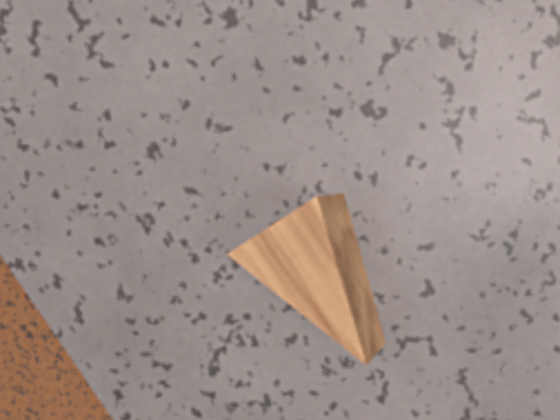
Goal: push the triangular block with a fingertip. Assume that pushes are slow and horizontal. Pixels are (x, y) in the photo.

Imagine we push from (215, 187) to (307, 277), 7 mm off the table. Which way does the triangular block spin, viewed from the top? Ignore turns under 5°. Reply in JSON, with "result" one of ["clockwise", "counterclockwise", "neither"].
{"result": "counterclockwise"}
